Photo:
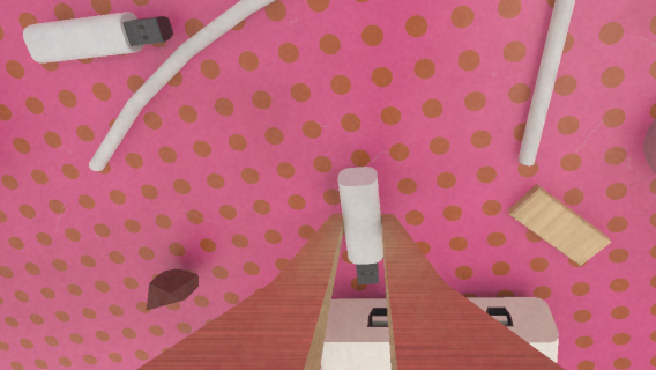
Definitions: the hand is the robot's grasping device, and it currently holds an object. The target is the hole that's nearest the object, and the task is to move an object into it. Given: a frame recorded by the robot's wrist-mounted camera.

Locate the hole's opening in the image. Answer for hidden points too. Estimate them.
(380, 317)
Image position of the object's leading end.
(368, 276)
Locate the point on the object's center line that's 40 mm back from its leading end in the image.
(359, 193)
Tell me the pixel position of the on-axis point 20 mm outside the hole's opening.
(374, 277)
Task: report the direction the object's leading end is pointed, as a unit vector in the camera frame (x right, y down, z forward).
[0.08, 0.91, 0.41]
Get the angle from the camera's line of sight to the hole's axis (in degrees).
41 degrees
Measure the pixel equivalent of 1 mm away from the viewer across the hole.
2.2
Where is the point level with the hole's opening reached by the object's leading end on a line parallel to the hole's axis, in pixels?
(373, 310)
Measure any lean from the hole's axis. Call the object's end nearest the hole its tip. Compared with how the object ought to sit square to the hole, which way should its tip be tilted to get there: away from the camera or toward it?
Toward it
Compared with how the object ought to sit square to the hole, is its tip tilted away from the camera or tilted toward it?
Away from the camera
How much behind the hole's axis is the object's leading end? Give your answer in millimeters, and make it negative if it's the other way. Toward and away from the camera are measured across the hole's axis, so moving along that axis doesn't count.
3.7
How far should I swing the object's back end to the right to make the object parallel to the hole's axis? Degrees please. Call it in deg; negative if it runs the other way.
-1
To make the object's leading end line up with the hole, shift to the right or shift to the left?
right
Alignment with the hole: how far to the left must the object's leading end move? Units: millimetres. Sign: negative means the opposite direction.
-2.3
